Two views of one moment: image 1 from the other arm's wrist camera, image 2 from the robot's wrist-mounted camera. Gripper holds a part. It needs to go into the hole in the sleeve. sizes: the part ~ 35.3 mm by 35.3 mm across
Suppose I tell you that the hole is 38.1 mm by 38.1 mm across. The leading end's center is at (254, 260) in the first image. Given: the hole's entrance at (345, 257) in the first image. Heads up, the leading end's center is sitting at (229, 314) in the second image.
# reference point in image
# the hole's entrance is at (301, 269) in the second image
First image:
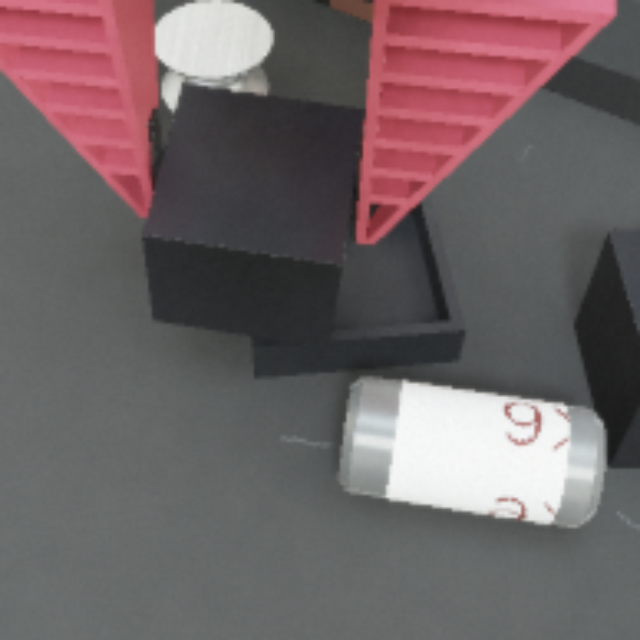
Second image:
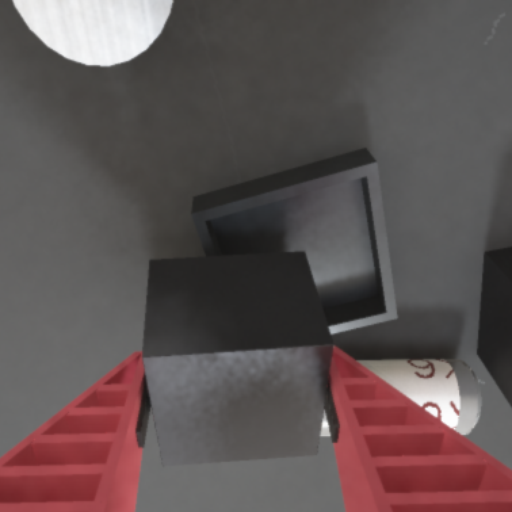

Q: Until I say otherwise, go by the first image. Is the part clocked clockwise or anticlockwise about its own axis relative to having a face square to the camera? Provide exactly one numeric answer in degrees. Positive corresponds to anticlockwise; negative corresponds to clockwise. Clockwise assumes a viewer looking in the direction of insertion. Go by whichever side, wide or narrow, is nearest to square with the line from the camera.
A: -7

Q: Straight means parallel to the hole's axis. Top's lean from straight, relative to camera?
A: 8° toward the camera.

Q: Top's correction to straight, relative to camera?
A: 8° away from the camera.

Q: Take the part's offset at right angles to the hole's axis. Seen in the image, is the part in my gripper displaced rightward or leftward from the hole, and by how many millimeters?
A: Leftward, 19.0 mm

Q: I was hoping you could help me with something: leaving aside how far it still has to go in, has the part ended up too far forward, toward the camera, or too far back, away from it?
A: forward

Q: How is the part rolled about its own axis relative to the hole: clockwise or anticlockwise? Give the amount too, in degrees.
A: 15 degrees clockwise

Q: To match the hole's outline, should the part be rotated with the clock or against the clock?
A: against

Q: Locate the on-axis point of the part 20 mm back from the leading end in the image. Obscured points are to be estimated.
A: (257, 204)

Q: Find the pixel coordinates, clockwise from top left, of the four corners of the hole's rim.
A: (249, 199), (417, 187), (451, 321), (265, 336)

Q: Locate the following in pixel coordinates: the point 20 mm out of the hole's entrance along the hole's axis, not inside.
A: (351, 192)

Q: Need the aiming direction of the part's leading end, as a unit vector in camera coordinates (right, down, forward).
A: [-0.04, 0.49, 0.87]

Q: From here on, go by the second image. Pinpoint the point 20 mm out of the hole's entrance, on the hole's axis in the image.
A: (312, 313)

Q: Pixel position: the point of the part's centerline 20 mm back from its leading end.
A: (235, 372)

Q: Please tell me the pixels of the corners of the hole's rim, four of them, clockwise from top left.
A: (204, 221), (367, 176), (386, 312), (247, 346)

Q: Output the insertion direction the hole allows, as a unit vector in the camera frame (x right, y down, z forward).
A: [-0.01, -0.56, 0.83]

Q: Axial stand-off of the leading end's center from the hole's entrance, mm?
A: 5.9 mm

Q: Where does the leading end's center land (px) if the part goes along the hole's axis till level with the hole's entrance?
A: (229, 301)

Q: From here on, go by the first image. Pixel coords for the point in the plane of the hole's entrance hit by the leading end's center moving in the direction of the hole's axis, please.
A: (255, 278)

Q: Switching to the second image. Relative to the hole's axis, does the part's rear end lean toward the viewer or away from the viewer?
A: Away
